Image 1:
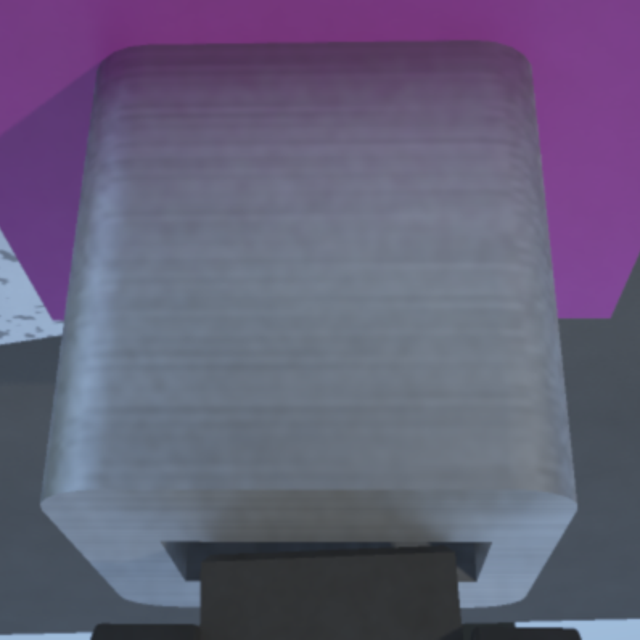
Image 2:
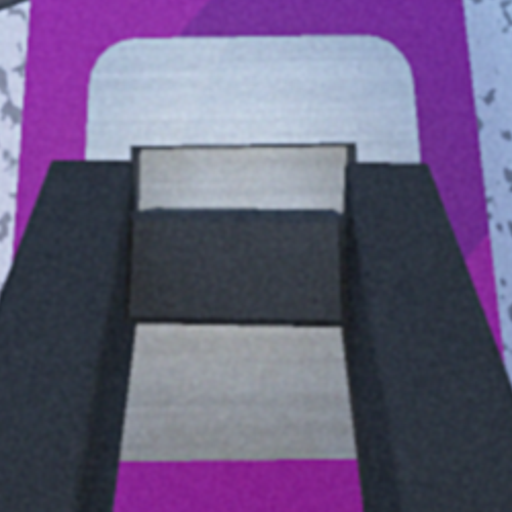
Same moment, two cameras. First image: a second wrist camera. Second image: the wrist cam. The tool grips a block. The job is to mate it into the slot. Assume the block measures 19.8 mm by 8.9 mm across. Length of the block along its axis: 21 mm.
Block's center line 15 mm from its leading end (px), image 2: (238, 263)
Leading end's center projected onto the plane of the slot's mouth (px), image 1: (327, 553)
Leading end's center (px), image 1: (327, 560)
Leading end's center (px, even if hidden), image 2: (244, 252)
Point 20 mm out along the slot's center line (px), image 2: (245, 223)
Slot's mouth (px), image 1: (328, 563)
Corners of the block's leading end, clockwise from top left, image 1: (210, 554), (444, 545), (437, 566), (218, 575)
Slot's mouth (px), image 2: (244, 216)
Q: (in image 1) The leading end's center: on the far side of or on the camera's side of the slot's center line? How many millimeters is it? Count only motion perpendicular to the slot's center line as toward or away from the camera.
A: 3.6 mm to the camera's side
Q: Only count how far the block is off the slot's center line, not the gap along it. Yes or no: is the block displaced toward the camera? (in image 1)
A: Yes
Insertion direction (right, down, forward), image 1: [0.01, -0.86, 0.52]
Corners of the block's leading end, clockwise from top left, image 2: (163, 213), (327, 215), (329, 292), (160, 290)
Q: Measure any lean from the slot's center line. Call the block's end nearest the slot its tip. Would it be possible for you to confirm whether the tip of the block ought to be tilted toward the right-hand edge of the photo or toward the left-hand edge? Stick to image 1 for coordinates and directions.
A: It ought to be tilted toward the right-hand edge.
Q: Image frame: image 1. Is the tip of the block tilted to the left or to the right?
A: The tip is tilted to the left.
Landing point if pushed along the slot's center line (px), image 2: (244, 252)
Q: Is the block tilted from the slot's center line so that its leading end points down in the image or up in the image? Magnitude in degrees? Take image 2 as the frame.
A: 0 degrees
